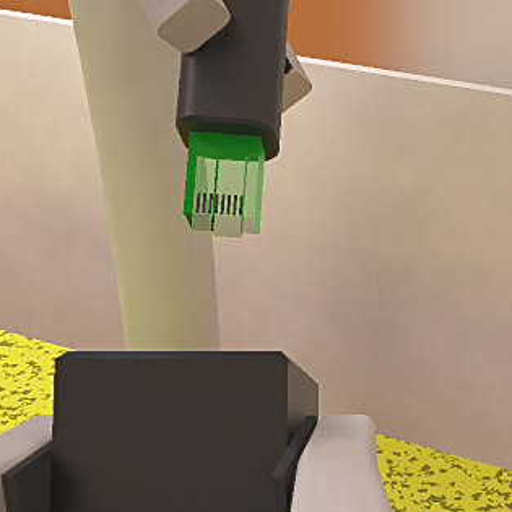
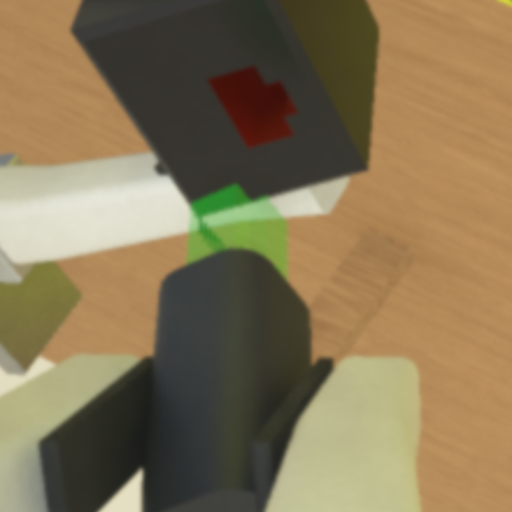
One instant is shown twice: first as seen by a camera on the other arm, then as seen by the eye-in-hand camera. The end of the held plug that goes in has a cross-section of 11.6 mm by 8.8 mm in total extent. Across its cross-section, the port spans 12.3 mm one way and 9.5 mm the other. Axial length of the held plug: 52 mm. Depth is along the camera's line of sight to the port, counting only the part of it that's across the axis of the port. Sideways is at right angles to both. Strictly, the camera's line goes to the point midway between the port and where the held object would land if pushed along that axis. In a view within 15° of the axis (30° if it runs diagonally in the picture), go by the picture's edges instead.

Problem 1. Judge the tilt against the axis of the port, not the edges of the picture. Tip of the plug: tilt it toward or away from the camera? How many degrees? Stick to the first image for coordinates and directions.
Away, 5°
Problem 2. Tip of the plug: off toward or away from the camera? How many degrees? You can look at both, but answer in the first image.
Toward, 5°
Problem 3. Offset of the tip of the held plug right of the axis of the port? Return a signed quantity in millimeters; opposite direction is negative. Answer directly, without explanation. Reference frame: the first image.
1
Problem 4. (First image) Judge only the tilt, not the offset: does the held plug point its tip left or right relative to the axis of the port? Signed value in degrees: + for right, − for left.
-3
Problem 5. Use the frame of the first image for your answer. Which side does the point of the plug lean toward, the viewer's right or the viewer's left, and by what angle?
The viewer's left, 3°
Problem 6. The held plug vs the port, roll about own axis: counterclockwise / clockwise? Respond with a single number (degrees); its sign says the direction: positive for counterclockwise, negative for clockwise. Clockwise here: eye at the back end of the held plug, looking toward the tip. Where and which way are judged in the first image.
5
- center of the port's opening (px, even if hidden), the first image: x=210, y=367
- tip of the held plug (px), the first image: x=222, y=224
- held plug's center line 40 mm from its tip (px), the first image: x=238, y=10
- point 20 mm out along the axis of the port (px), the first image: x=212, y=249
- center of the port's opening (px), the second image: x=251, y=107
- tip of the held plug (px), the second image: x=239, y=223
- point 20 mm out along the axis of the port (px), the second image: x=234, y=195
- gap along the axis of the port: 24 mm
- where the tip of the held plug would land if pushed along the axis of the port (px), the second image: x=259, y=114
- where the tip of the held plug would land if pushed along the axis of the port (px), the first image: x=219, y=368
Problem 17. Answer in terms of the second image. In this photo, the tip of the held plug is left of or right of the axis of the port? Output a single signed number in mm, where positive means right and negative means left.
1
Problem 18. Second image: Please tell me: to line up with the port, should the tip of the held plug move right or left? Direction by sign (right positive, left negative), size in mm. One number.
-1
